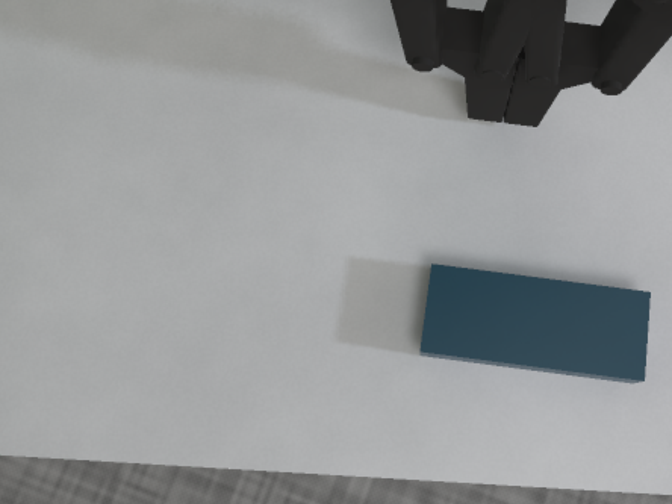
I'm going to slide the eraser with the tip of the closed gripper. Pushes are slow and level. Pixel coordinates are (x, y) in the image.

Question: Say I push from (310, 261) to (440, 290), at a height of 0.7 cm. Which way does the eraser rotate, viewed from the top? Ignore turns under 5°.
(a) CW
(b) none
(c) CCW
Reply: b
